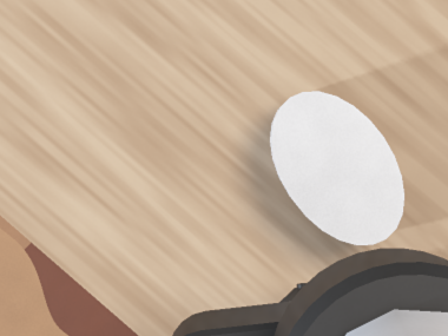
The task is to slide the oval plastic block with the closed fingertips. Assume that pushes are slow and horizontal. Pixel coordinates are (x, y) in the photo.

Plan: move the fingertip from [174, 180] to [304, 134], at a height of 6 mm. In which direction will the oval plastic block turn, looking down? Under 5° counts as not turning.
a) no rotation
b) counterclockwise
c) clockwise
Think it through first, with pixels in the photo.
In the photo, it goes mostly right.
The center of mass is at [334, 167].
The push's line passes above the center of mass.
Pushing right, above the center of mass, turns it clockwise.
Answer: c
